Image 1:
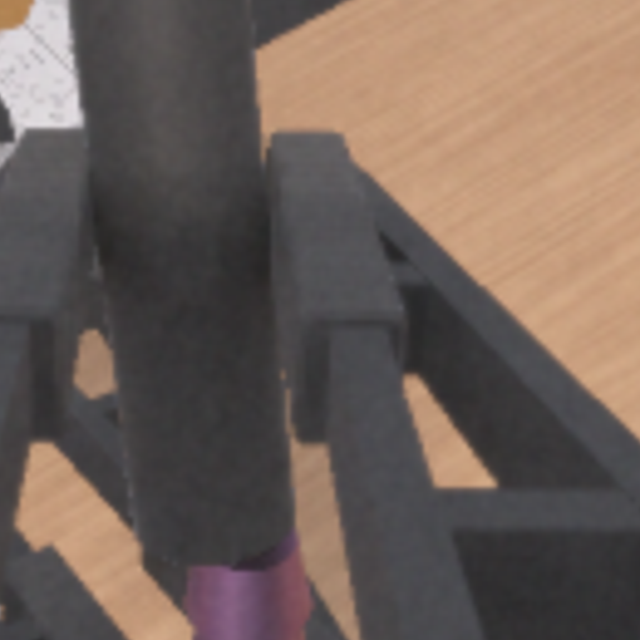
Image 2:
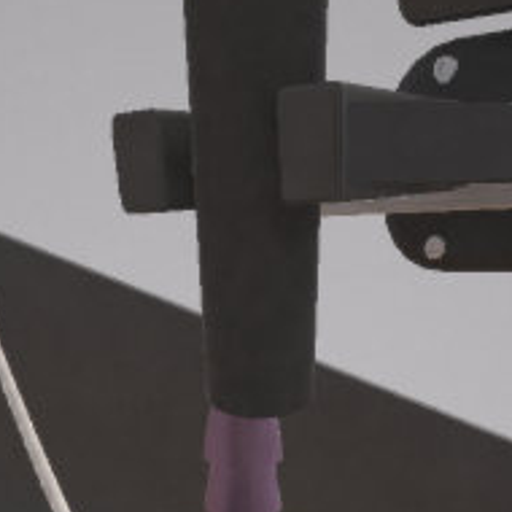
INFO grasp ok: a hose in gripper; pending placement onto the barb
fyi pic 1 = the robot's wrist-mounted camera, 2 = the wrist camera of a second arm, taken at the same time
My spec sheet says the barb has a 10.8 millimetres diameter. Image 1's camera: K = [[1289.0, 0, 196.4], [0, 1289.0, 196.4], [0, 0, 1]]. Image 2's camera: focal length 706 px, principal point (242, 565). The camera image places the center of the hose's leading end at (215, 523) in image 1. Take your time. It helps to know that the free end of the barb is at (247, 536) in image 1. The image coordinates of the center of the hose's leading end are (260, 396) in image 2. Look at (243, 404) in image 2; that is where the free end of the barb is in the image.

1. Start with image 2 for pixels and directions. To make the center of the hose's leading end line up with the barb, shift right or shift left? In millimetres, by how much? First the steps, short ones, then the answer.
Leading end at (260, 396), barb at (243, 404)
Gap along the axis ≈ 1.3 mm
Pushed straight on, it lands at (260, 407)
Its miss has a component of 16.8 px right
Scale that way ≈ 7.76 px/mm
Offset = 16.8 / 7.76 = 2.2 mm
=> left, 2.2 mm
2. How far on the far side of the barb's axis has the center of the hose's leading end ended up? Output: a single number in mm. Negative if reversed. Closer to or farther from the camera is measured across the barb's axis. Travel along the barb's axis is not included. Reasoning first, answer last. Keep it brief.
Image 2: leading end at (260, 396), barb at (243, 404)
Image 1: leading end at (215, 523), barb at (247, 536)
Let g be the gap along the axis, d the offset away from image 2's camera, and s the offset to the right in image 2
s ≈ 2.2 mm
In image 2 it looks 0.9 mm out along the axis: 0.97 g + 0.23 d = 0.9
In image 1 it looks 1.1 mm out along the axis: 0.77 g - 0.53 d - 0.36 s = 1.1
Solving: g = 1.3 mm, d = -1.7 mm
=> -1.7
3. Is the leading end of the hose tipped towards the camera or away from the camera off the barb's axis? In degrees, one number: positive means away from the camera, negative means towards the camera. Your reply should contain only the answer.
11
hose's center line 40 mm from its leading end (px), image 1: (163, 45)
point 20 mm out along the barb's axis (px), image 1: (245, 329)
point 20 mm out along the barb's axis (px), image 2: (244, 234)
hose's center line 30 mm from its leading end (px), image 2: (256, 118)
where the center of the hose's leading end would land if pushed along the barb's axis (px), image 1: (215, 536)
